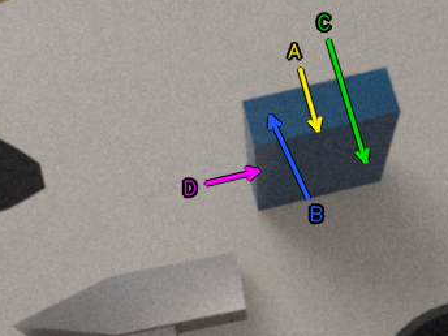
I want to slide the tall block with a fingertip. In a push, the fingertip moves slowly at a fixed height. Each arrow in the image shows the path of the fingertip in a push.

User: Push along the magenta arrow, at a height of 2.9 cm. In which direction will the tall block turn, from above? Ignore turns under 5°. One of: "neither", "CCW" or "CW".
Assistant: neither
